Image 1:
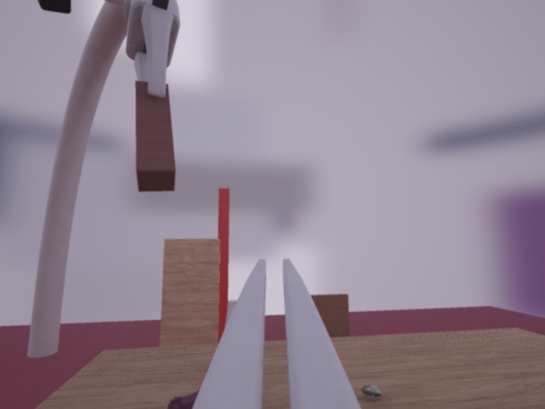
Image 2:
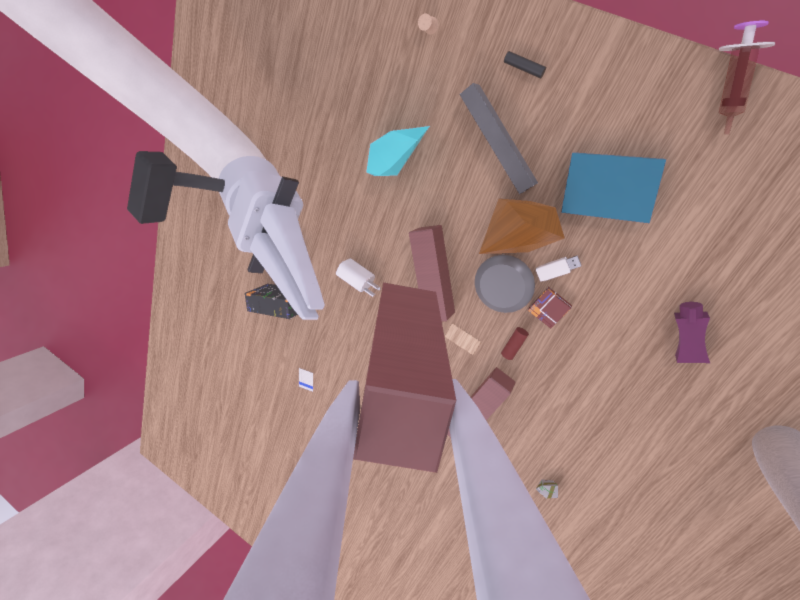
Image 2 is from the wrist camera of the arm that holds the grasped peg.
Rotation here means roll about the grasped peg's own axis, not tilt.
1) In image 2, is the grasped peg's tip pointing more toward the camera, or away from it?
Away
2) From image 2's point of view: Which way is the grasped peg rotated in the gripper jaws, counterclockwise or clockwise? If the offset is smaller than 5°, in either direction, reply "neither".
Clockwise
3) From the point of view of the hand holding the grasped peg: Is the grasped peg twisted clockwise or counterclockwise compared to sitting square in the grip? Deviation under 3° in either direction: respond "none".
Clockwise
